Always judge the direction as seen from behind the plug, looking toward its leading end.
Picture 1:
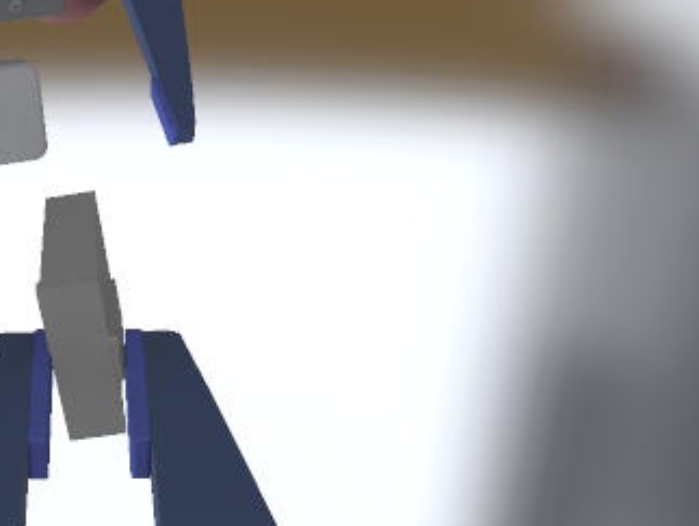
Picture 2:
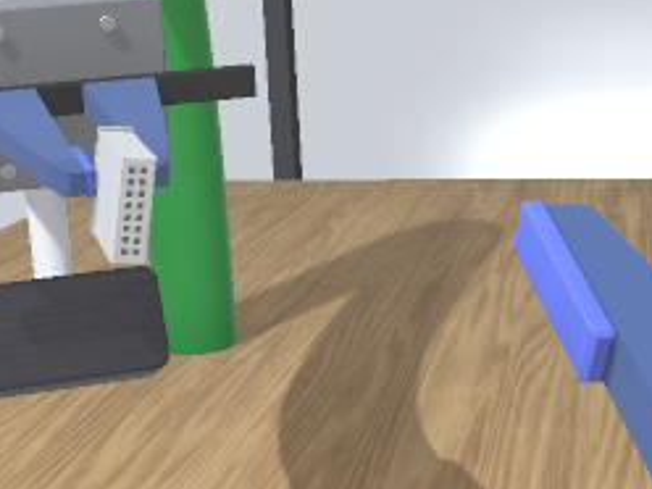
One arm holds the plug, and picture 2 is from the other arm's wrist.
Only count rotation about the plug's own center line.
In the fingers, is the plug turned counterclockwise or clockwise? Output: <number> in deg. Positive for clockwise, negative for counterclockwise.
-9
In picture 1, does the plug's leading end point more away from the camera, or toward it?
away
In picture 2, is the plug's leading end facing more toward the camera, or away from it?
toward
